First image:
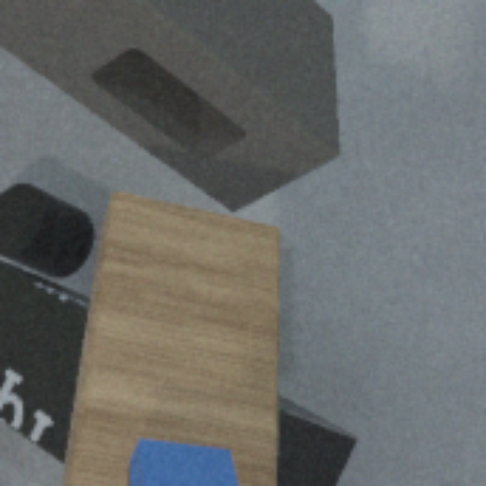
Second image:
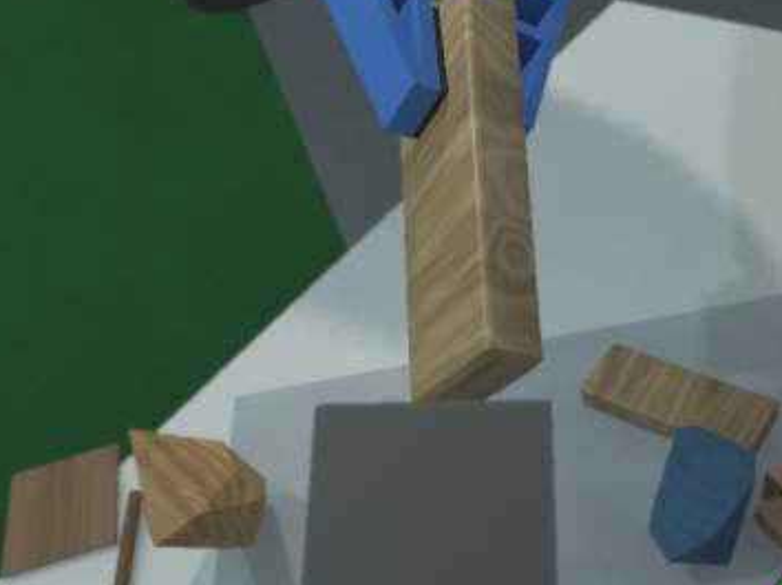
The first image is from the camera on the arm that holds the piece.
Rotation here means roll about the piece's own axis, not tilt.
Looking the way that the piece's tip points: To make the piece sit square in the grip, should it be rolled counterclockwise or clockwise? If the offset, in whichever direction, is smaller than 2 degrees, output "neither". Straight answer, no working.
neither

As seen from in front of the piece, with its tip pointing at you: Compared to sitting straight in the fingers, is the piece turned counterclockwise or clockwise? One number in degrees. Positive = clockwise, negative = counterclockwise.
-0.3

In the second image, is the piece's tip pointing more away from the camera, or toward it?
toward
